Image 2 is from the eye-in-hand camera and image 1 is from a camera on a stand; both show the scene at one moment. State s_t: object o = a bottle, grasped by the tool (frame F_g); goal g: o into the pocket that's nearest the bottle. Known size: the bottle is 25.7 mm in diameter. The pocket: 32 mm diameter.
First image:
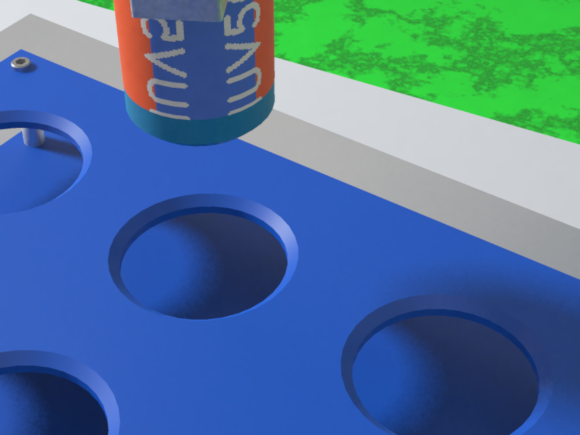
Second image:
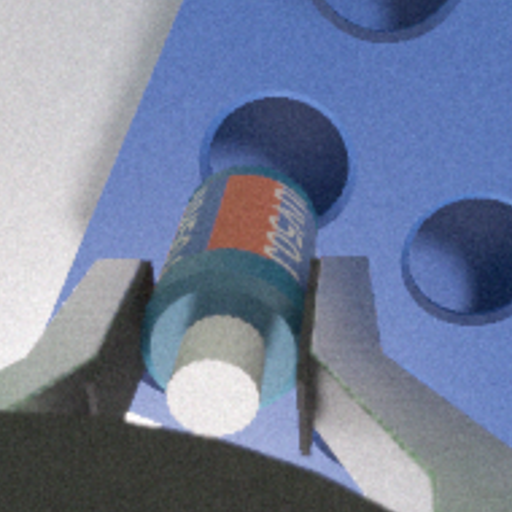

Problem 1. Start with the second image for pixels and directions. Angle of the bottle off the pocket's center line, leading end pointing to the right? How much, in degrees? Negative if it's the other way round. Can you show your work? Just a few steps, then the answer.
Leading end at (252, 223)
50 mm back along its center line: (220, 364)
If it were straight, that would be at (214, 364)
The difference has a component of 5.5 px to the right
At about 6.87 px/mm, that's 5.5 / 6.87 = 0.8 mm
Its back end leans asin(0.8 / 50) = 1° that way, so its leading end points to the left
Answer: -1
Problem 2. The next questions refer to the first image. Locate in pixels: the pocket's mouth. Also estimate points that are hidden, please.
(203, 253)
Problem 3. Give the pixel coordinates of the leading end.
(201, 108)
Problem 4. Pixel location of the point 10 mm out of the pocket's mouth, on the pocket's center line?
(200, 212)
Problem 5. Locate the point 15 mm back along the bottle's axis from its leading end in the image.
(196, 34)
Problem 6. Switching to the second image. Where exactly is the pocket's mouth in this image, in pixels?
(278, 167)
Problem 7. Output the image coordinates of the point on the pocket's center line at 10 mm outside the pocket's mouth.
(274, 184)
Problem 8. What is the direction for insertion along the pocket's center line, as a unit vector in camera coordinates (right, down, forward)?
[-0.01, -0.46, 0.89]
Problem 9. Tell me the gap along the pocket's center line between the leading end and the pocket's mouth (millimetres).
31.7 mm
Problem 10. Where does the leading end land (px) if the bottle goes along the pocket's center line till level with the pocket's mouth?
(267, 164)
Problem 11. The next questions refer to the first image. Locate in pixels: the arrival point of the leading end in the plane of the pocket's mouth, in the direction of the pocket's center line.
(209, 245)
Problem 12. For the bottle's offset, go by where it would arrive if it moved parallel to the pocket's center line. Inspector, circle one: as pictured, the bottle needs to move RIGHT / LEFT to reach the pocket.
Left
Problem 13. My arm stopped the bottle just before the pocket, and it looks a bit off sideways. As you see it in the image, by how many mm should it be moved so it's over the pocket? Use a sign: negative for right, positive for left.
+1.2 mm
